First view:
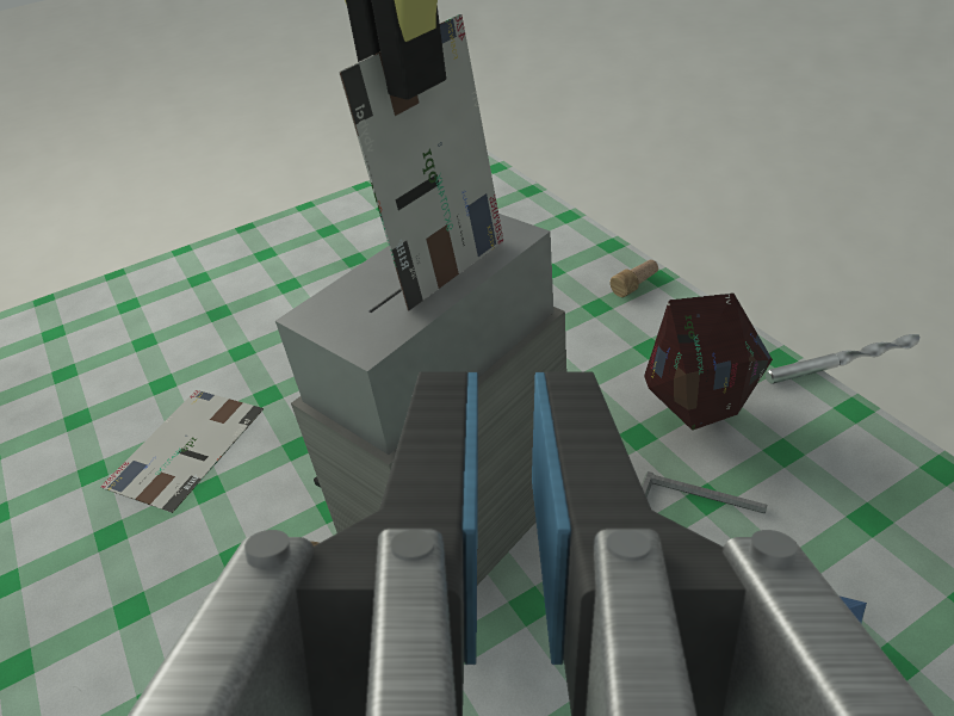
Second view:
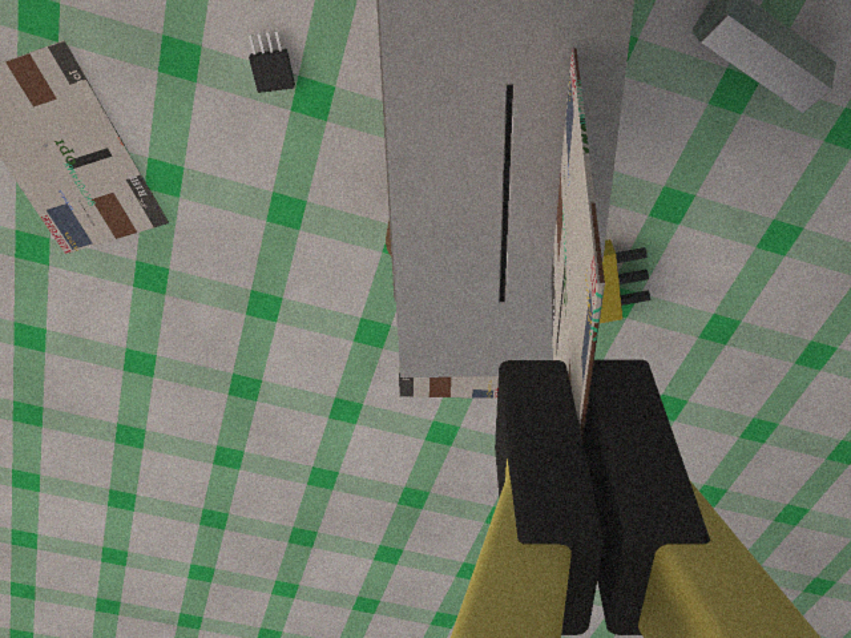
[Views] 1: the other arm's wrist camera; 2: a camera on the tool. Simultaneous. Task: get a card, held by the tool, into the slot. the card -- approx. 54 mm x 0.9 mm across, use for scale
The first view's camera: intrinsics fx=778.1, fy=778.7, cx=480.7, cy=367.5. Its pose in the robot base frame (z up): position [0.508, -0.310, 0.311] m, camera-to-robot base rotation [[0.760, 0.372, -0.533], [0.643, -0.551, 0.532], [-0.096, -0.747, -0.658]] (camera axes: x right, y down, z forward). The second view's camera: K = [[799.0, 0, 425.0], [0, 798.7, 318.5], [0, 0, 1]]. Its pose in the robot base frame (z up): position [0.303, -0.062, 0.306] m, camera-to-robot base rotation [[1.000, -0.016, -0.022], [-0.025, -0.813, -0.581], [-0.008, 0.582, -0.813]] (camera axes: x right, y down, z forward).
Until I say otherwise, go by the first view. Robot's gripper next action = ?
Swing the card's tail end 4.4° right and 4.2° toward the camera, pivoting on its tip. Shift the card 14 mm left and 4 mm away from the camera. Then slide it straight in.
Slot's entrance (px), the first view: (421, 275)
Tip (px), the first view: (457, 274)
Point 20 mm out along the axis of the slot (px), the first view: (413, 230)
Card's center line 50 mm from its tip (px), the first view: (428, 149)
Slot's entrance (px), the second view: (505, 203)
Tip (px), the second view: (562, 171)
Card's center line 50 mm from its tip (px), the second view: (569, 300)
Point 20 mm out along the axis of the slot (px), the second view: (513, 248)
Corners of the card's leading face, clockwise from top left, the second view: (571, 54), (575, 54), (555, 269), (551, 269)
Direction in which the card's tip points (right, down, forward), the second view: [0.11, -0.59, 0.80]
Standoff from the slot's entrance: 0 mm
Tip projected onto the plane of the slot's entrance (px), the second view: (562, 170)
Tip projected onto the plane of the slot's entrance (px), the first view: (458, 275)
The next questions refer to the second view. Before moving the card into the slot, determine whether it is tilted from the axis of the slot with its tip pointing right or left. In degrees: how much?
Right, 6.0°
